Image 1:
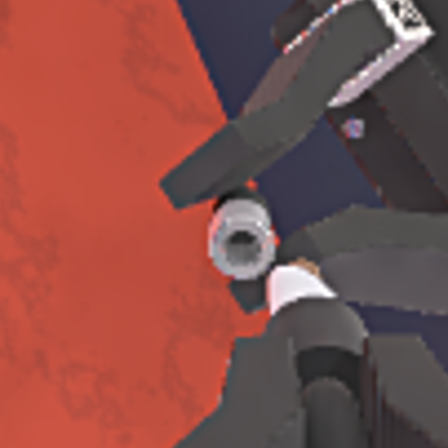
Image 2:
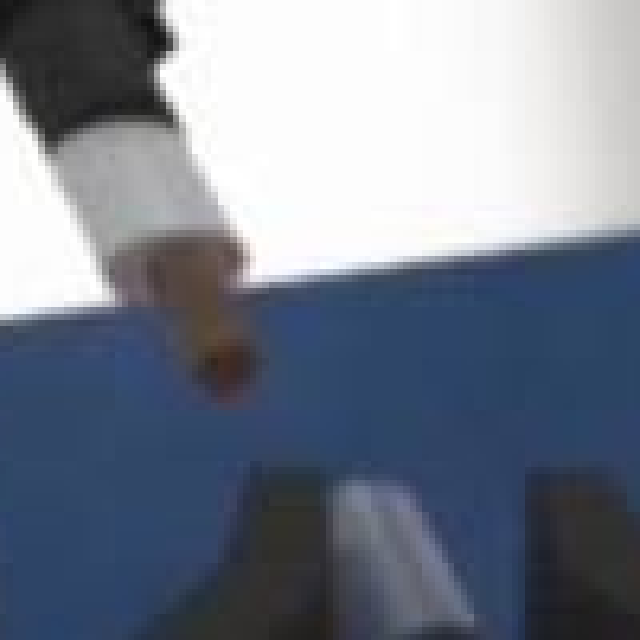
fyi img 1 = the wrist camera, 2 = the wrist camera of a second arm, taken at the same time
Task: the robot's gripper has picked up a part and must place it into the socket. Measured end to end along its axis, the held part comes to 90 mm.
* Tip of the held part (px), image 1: (301, 278)
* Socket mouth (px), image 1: (242, 248)
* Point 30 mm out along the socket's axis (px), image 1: (245, 289)
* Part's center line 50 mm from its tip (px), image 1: (319, 374)
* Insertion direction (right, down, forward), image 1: [0.00, -0.22, 0.97]
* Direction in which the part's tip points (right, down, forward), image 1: [0.01, -0.25, 0.97]
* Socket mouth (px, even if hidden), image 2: (353, 529)
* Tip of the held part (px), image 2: (228, 370)
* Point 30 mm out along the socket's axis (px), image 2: (256, 329)
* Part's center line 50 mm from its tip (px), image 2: (93, 101)
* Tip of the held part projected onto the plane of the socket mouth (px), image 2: (280, 484)
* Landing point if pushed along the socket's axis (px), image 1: (296, 257)
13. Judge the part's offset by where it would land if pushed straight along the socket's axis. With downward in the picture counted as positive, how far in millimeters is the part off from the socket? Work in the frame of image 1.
+1.5 mm
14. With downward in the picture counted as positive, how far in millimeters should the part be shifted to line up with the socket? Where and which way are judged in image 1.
-1.5 mm
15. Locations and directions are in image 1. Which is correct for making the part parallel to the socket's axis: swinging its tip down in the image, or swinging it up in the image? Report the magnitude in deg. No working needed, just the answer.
Down, 1°
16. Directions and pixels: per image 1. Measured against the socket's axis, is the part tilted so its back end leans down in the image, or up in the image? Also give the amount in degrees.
Down, 1°
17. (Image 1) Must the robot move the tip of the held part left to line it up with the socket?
Yes
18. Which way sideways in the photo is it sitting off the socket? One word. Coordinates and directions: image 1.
right
